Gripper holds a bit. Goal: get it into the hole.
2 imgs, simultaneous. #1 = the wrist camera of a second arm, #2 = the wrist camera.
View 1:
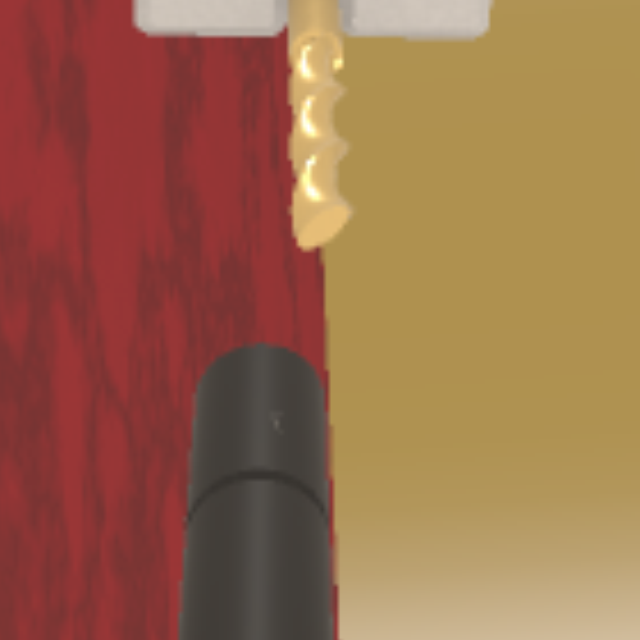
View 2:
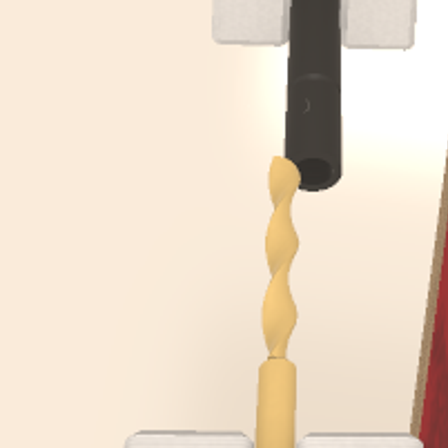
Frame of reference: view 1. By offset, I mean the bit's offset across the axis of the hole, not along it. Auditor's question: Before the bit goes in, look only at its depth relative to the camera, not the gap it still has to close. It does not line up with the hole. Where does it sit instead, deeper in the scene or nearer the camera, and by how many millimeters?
Nearer the camera, 8 mm

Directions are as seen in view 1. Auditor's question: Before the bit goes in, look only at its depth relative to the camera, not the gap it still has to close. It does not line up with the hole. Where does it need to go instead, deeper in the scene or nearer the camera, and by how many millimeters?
Deeper in the scene, 8 mm

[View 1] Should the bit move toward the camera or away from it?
away

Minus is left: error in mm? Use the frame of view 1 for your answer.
4 mm

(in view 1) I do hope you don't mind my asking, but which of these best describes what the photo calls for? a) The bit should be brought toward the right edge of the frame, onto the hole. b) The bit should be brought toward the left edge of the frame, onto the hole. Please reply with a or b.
b

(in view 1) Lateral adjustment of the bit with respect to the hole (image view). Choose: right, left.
Left
